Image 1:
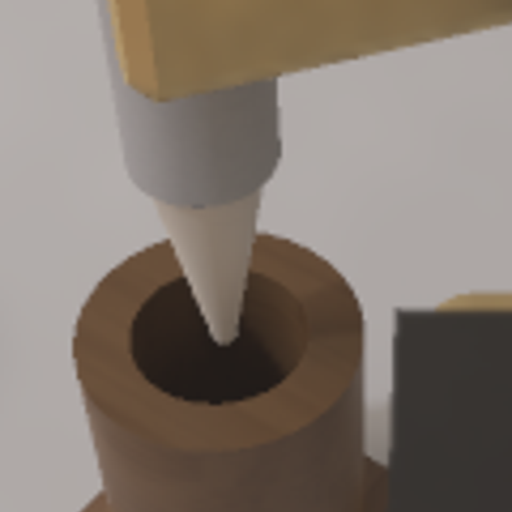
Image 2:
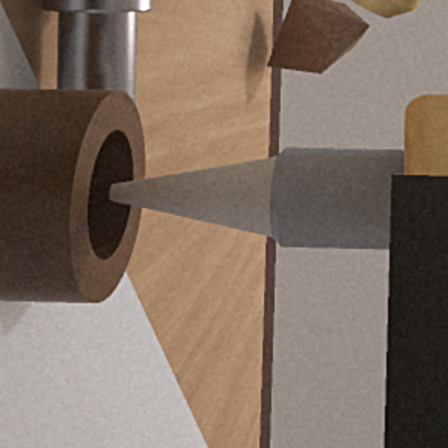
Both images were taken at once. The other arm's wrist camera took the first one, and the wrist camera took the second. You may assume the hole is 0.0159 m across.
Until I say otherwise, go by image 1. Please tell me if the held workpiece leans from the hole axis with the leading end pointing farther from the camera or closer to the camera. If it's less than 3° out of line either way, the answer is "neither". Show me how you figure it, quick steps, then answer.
If it were straight, the held workpiece would be seen about 41° from end-on
It's seen about 41° from end-on
Its back end leans 41 - 41 = 0°
=> neither
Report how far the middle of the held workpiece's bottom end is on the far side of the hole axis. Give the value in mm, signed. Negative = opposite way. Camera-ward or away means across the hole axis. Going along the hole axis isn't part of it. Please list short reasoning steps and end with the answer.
Image 1: leading end at (224, 335), hole at (219, 333)
Image 2: leading end at (112, 192), hole at (112, 193)
Let g be the gap along the axis, d the offset away from image 1's camera, and s the offset to the right in image 1
s ≈ 0.4 mm
In image 1 it looks -0.2 mm out along the axis: 0.65 g + 0.76 d = -0.2
In image 2 it looks 0.0 mm out along the axis: 0.94 g + 0.16 d - 0.29 s = 0.0
Solving: g = 0.2 mm, d = -0.4 mm
=> -0.4
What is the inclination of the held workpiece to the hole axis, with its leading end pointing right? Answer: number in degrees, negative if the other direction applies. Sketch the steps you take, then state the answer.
Leading end at (224, 335)
20 mm back along its center line: (204, 169)
If it were straight, that would be at (205, 169)
The difference has a component of 0.9 px left
At about 12.82 px/mm, that's 0.9 / 12.82 = 0.1 mm
Its back end leans asin(0.1 / 20) = 0° that way
=> 0
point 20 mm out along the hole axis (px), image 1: (200, 168)
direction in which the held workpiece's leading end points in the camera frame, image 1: [0.00, 0.63, 0.78]
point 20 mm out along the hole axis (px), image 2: (269, 196)
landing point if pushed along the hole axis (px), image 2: (110, 192)
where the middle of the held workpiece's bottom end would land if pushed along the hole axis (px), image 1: (224, 336)
